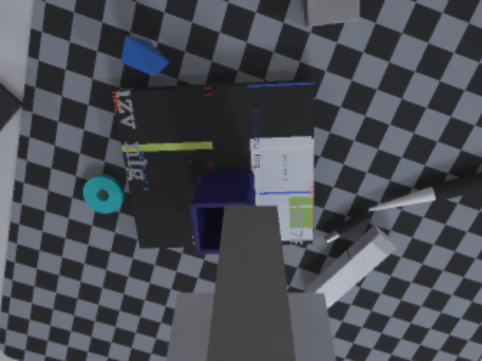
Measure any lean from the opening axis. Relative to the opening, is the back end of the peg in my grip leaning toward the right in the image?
Yes
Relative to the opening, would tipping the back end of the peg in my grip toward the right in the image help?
No
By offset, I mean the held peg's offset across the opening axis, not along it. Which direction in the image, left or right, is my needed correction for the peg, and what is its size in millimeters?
Left, 14 mm
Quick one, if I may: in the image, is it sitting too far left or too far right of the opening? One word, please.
right
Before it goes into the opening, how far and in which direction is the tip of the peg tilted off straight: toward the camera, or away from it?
3.3° toward the camera
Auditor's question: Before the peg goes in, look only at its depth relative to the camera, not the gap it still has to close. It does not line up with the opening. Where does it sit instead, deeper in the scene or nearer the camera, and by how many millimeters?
Nearer the camera, 24 mm
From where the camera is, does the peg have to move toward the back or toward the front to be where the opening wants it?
back
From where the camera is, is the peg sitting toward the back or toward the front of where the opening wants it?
front
